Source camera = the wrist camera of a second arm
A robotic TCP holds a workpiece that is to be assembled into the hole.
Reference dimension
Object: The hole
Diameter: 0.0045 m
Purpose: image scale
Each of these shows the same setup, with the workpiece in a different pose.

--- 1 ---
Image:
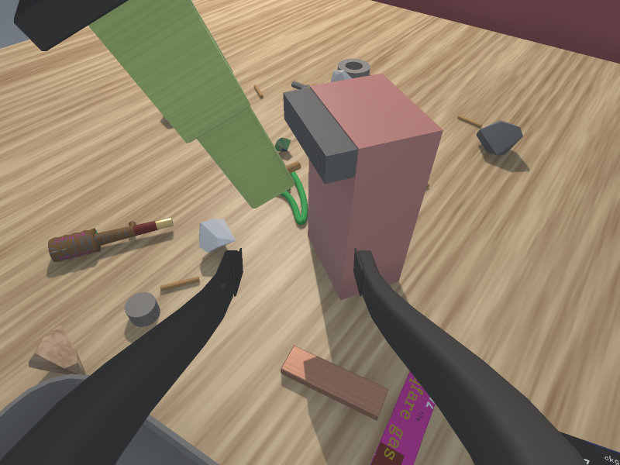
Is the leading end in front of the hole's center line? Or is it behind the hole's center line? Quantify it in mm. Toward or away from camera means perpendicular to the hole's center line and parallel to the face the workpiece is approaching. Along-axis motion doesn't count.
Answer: 4.1 mm in front
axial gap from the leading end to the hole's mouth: 12.0 mm

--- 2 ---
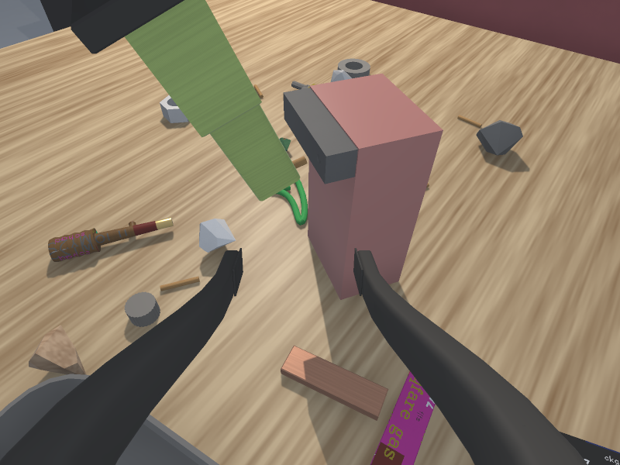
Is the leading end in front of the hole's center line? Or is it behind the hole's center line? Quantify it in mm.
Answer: 0.6 mm behind
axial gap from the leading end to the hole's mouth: 6.9 mm

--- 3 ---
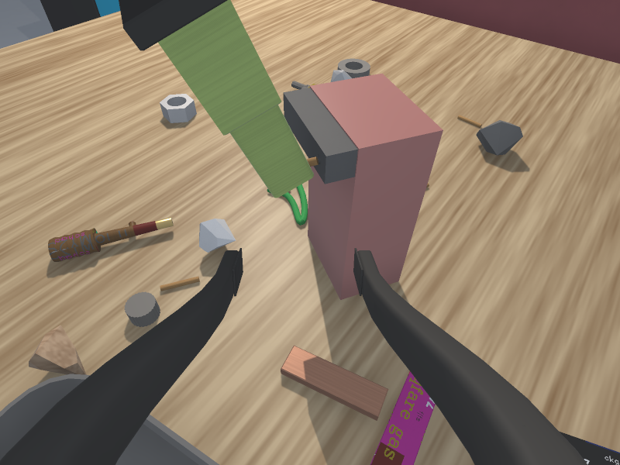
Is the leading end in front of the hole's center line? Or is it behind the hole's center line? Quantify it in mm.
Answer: 0.9 mm in front
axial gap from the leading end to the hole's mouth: 1.2 mm

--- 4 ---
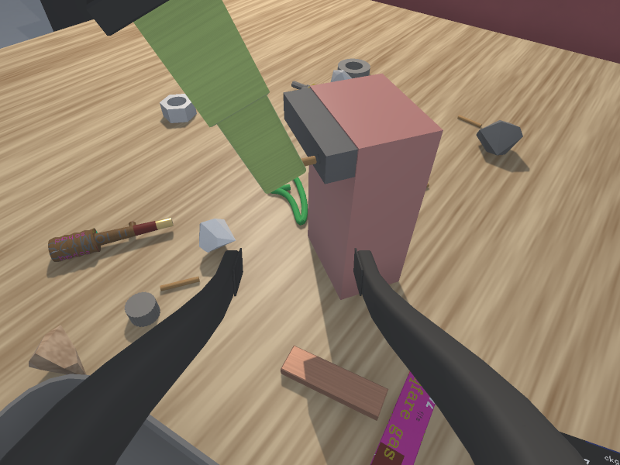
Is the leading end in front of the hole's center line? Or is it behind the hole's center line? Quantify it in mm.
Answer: 0.1 mm in front
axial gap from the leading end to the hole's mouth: 2.1 mm

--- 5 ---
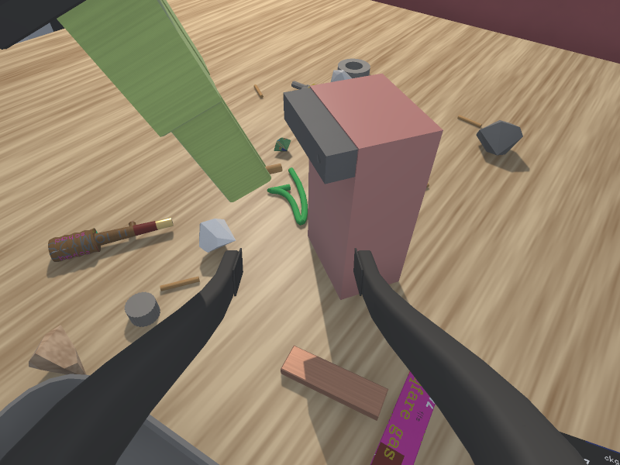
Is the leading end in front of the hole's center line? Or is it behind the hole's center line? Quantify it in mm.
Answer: 0.0 mm
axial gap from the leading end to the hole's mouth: 19.9 mm

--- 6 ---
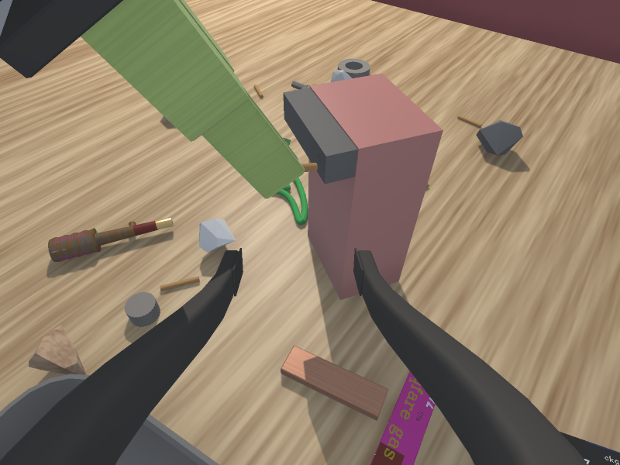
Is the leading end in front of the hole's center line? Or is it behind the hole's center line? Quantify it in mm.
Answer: 5.8 mm in front
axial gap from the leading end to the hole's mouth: 4.3 mm

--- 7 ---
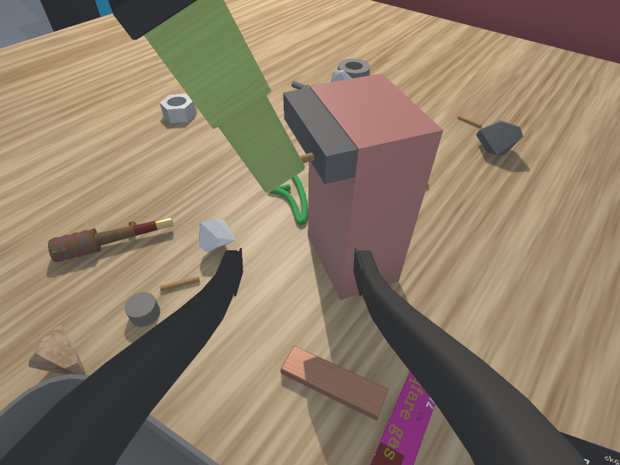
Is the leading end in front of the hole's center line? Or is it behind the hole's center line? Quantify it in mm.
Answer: 2.2 mm behind
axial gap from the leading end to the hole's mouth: 2.3 mm

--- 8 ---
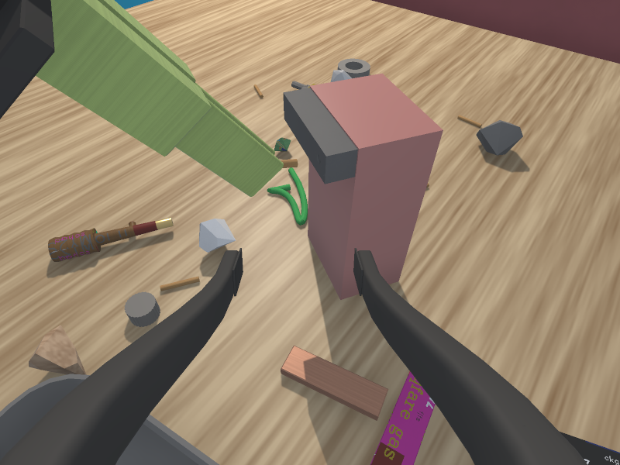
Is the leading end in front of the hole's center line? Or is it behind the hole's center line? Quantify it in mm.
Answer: 1.4 mm behind
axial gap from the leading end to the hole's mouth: 11.3 mm
